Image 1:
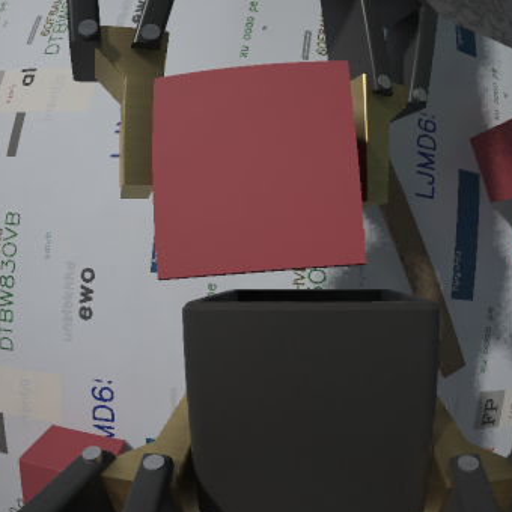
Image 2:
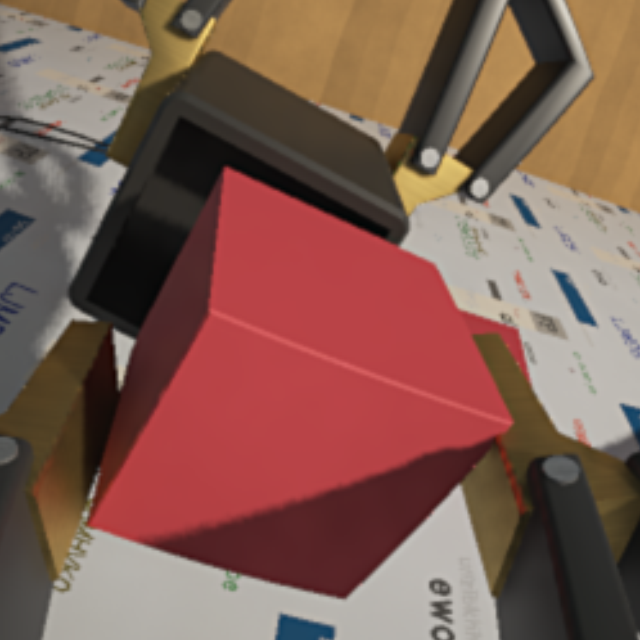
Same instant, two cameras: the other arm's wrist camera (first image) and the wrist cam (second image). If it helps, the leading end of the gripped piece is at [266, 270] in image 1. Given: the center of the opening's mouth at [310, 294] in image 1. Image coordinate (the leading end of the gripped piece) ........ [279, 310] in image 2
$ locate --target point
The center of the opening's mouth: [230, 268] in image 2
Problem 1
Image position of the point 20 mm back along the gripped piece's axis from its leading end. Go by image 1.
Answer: [261, 194]

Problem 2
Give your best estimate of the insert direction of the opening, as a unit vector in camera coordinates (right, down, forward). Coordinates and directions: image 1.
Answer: [0.00, 1.00, 0.05]

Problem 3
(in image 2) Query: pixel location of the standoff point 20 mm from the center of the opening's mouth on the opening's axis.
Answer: [219, 322]

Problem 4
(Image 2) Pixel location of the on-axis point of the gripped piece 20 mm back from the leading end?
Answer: [283, 374]

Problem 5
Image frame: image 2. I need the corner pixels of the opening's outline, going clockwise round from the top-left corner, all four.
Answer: [179, 115], [391, 230], [275, 394], [84, 299]

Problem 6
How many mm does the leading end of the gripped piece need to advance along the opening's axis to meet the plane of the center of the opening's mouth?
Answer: 6 mm

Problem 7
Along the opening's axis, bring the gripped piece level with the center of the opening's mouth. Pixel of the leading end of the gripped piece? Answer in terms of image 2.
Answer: [280, 294]

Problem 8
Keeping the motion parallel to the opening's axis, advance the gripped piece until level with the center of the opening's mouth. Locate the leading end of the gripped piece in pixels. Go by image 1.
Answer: [266, 294]

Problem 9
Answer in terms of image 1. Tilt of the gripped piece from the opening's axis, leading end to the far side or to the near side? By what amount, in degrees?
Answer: 0.5 degrees to the far side

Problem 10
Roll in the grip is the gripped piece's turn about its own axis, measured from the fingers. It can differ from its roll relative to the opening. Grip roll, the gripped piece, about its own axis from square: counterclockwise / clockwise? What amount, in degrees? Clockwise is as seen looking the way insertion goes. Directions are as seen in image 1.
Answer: 26.1 degrees clockwise

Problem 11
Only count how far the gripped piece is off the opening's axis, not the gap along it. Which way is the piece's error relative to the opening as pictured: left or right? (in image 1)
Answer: Left

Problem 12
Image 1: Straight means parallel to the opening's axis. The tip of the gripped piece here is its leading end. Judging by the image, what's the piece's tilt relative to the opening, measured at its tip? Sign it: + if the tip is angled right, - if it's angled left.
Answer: 4.0°

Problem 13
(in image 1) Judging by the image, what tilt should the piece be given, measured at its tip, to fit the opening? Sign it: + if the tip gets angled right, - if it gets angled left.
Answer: -4.0°
